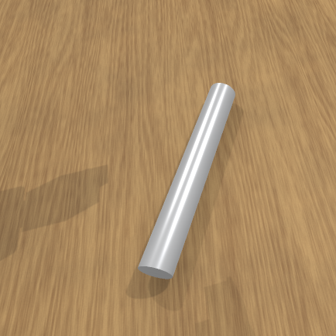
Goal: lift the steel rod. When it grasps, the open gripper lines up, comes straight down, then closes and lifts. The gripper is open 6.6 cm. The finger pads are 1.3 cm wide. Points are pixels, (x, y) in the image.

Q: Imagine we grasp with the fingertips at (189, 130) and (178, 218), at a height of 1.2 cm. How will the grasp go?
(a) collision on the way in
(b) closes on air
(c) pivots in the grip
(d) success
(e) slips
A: a
